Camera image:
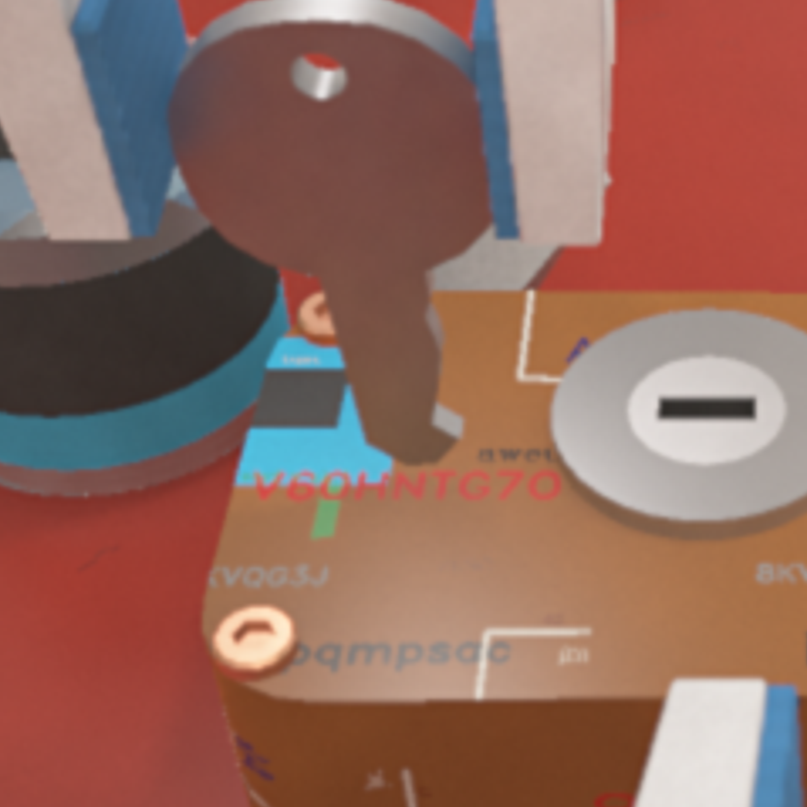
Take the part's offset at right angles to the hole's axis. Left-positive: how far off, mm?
26 mm

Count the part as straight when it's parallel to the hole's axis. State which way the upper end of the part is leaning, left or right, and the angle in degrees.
Left, 4 degrees

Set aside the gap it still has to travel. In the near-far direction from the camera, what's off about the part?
It's too near the camera.
